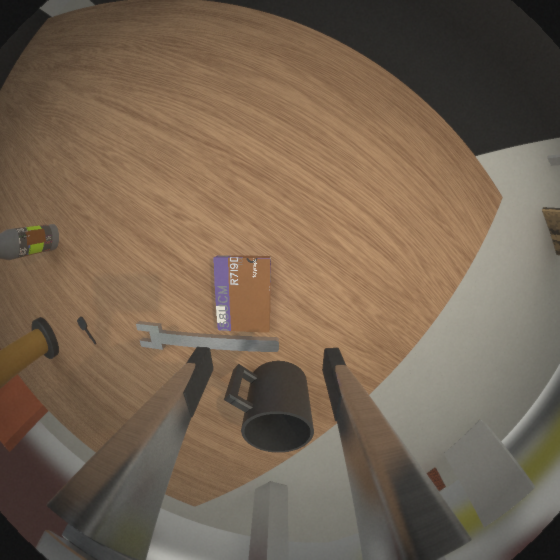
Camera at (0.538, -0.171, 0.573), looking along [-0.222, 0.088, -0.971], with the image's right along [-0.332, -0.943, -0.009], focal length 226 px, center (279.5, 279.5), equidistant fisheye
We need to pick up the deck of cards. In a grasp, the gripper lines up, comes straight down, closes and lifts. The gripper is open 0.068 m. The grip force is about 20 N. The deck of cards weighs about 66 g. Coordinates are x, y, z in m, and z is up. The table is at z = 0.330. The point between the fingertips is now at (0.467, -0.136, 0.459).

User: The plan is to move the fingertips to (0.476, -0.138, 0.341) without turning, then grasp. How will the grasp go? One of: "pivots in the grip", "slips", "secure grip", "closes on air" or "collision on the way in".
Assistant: collision on the way in

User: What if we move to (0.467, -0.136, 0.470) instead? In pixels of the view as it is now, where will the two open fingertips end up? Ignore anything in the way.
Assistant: (206, 369) and (326, 371)

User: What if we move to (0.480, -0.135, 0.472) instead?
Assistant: (193, 354) and (318, 356)

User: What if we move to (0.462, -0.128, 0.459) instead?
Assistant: (204, 367) and (312, 369)

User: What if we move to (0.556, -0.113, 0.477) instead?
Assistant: (105, 241) and (221, 230)
